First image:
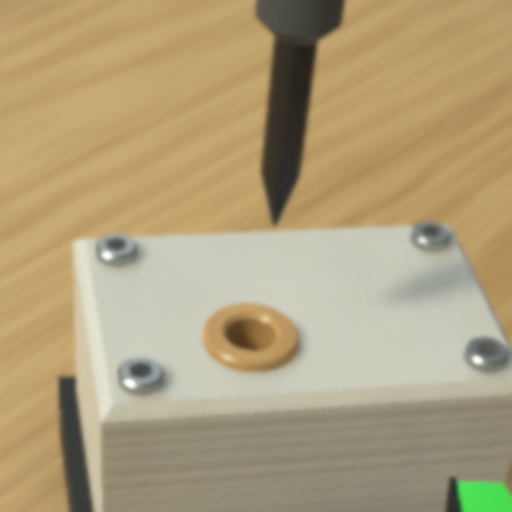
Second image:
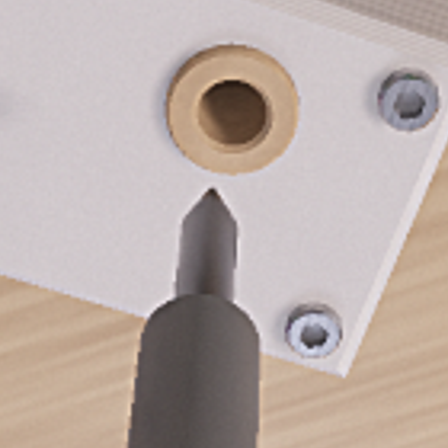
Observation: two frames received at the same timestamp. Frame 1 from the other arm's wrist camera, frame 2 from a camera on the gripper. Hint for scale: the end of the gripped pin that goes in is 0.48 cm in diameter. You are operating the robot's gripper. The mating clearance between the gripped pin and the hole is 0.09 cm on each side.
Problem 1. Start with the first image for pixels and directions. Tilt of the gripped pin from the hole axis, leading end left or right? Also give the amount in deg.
0°

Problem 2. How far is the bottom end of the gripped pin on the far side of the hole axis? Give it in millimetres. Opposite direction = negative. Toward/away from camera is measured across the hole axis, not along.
0.3
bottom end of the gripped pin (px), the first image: [274, 224]
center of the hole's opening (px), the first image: [251, 331]
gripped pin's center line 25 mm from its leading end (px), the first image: [297, 24]
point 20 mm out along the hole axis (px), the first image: [266, 199]
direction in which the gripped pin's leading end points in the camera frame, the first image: [-0.08, 0.68, 0.73]
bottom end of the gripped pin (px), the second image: [212, 190]
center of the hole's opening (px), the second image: [231, 115]
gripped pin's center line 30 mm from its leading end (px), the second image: [198, 375]
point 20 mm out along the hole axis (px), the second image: [225, 214]
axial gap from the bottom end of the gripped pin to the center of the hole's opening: 16.6 mm
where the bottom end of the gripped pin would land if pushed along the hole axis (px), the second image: [218, 110]
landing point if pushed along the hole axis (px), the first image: [262, 331]

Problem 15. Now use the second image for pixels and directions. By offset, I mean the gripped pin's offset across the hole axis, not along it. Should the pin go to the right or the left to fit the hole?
It should go to the right.
